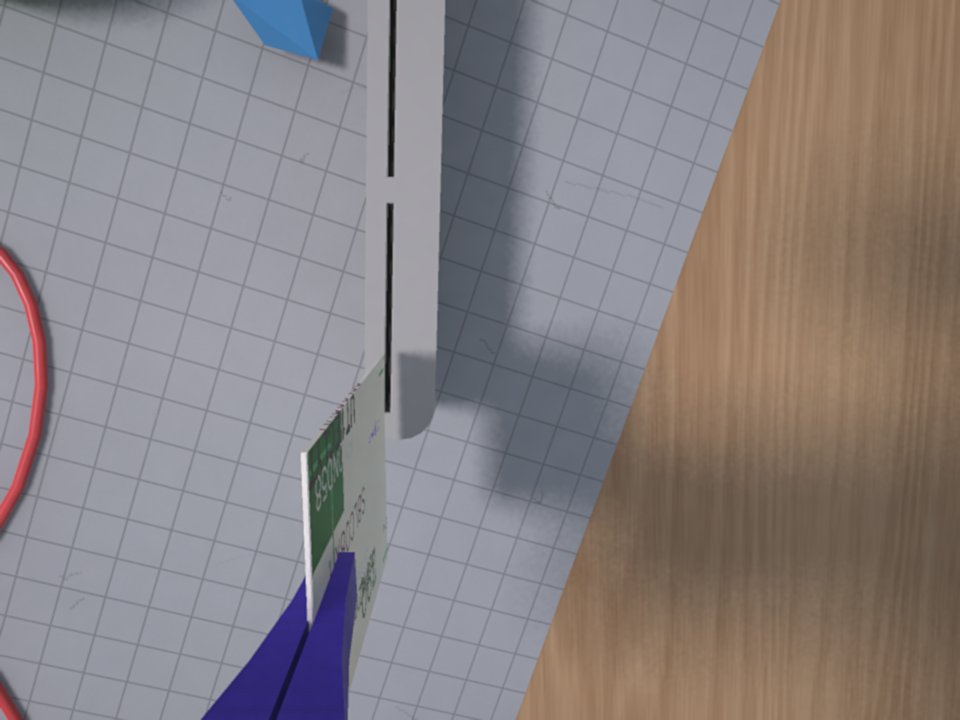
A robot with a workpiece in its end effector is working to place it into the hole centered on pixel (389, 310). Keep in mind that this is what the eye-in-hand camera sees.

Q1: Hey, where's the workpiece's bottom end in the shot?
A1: [383, 458]

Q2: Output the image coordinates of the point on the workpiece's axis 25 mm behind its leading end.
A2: [370, 490]

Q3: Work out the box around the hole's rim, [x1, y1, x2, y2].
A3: [384, 206, 393, 410]

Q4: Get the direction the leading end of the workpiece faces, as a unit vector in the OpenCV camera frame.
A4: [0.00, -0.17, 0.99]

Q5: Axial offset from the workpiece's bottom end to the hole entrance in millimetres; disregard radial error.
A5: Unclear when looking along the axis: about 3 to 23 mm. A look from the side would settle it.

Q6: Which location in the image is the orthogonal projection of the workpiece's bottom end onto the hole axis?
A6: [389, 313]

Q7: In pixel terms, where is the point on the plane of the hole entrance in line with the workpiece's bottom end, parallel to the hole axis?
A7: [383, 450]

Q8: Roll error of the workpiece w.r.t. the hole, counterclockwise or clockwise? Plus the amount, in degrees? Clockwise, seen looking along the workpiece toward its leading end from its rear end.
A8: 2 deg counterclockwise

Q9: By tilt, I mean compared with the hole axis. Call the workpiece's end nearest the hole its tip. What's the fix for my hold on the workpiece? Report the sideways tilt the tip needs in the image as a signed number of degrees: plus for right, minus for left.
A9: -8°

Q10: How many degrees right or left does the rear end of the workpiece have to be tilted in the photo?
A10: 8° right.

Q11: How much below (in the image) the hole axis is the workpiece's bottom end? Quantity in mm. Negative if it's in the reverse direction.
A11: +37.5

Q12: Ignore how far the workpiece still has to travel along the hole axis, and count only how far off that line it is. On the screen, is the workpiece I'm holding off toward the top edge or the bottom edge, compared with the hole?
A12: bottom

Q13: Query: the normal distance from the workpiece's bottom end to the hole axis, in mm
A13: 37.6
